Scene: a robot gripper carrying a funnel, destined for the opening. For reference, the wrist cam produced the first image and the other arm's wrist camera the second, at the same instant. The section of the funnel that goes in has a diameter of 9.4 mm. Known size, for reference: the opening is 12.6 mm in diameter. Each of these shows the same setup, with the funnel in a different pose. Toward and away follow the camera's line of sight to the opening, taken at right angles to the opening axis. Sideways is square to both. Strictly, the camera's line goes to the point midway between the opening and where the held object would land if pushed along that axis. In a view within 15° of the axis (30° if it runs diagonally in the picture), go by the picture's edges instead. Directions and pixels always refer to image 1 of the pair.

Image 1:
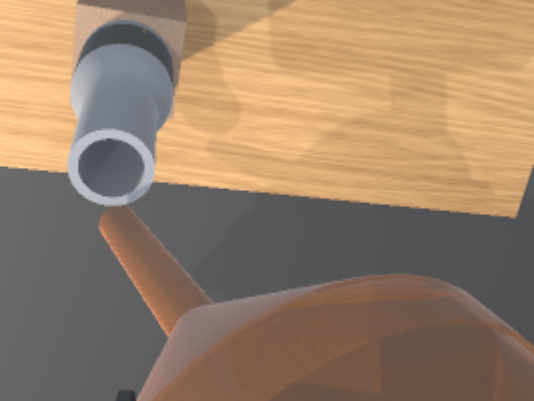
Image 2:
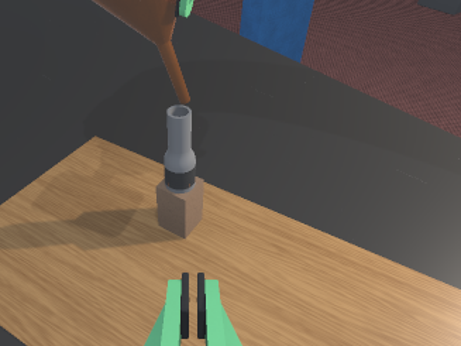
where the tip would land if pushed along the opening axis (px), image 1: (118, 218)
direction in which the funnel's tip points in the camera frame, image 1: [-0.53, -0.44, 0.73]
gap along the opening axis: 1.6 mm

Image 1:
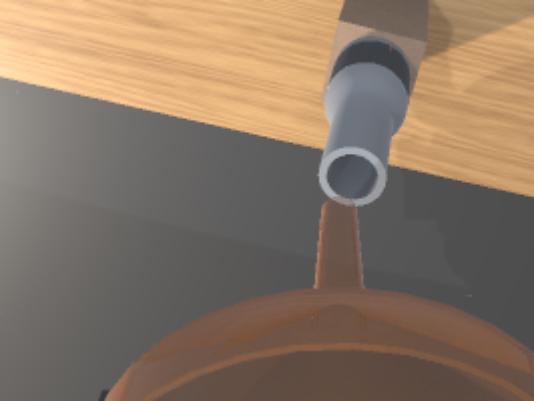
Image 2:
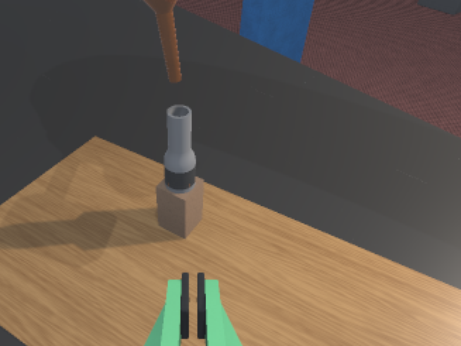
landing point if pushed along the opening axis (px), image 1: (351, 153)
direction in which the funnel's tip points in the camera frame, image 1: [0.00, -0.47, 0.88]
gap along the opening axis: 26.2 mm

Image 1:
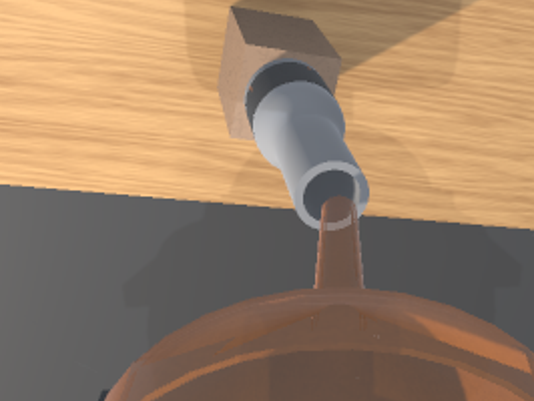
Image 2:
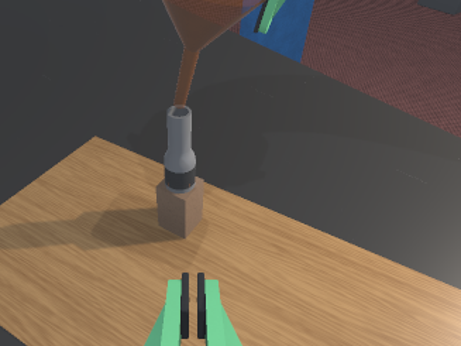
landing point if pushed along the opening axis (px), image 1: (335, 204)
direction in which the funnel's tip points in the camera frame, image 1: [0.00, -0.47, 0.88]
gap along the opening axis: 3.6 mm

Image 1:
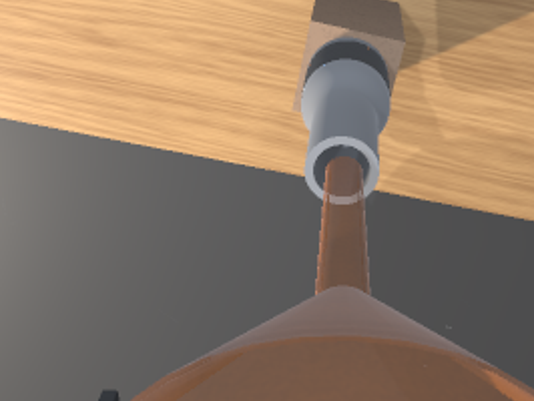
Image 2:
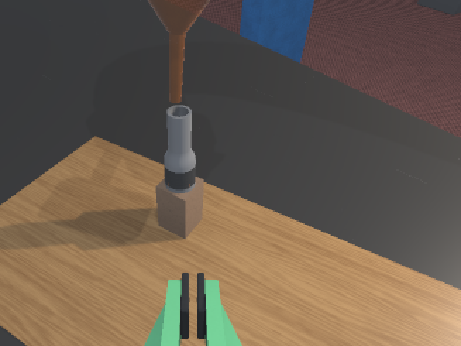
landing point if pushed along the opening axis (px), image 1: (345, 151)
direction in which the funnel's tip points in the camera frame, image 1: [0.01, -0.60, 0.80]
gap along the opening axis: 10.5 mm

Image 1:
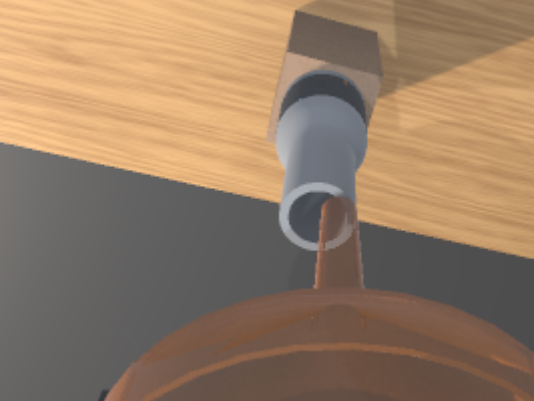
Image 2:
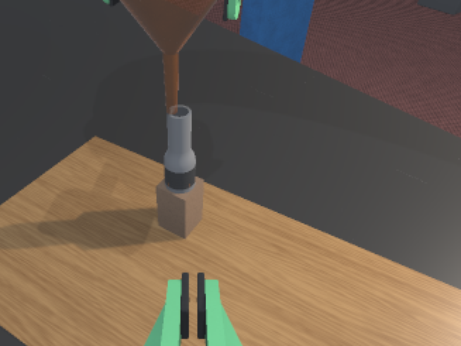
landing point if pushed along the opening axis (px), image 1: (339, 211)
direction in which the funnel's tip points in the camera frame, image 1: [0.00, -0.47, 0.88]
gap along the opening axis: 0.2 mm
